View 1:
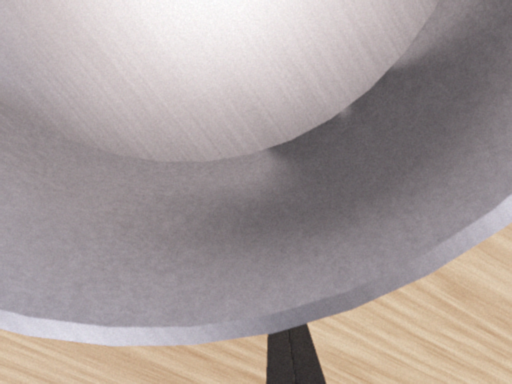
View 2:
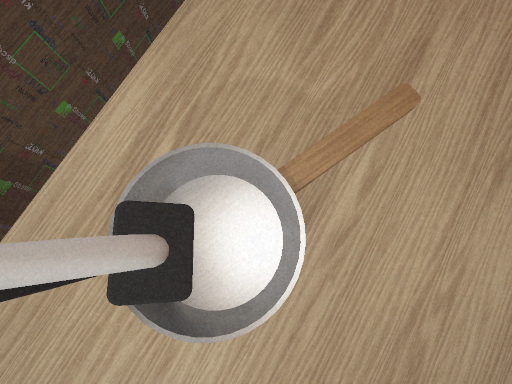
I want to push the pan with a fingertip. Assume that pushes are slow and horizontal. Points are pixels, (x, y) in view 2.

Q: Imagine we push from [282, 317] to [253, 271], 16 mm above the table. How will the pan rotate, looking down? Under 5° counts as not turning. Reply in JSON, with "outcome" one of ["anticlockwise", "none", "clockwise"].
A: {"outcome": "none"}
